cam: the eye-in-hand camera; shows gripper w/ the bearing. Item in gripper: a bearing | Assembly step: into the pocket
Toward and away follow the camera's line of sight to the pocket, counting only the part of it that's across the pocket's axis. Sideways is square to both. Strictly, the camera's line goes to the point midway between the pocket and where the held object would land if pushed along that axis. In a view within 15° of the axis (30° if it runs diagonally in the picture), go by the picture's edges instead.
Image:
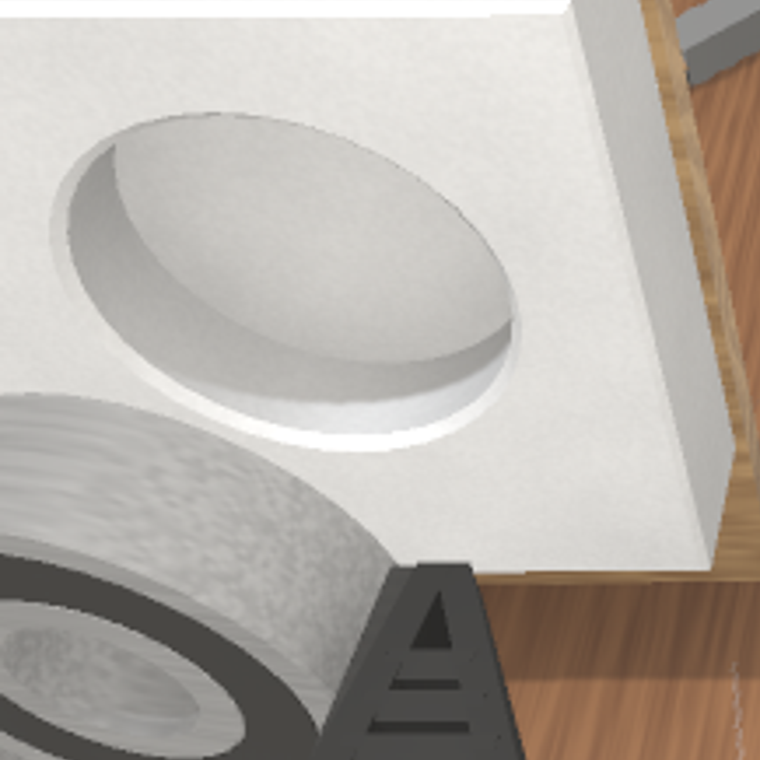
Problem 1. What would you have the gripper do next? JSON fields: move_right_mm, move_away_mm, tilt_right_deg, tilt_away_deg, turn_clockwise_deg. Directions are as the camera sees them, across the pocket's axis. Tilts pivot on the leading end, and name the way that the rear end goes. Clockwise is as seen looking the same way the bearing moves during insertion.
{"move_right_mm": -1.0, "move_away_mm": 3.1, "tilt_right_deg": 5, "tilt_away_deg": -8, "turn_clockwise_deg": 0}
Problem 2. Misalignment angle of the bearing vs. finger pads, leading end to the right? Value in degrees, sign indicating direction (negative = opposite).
8
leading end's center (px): [179, 558]
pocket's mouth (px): [292, 296]
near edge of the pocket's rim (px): [359, 155]
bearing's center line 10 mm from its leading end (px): [112, 667]
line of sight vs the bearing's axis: 63°
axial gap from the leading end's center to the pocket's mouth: 32.7 mm
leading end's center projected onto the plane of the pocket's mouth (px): [313, 280]
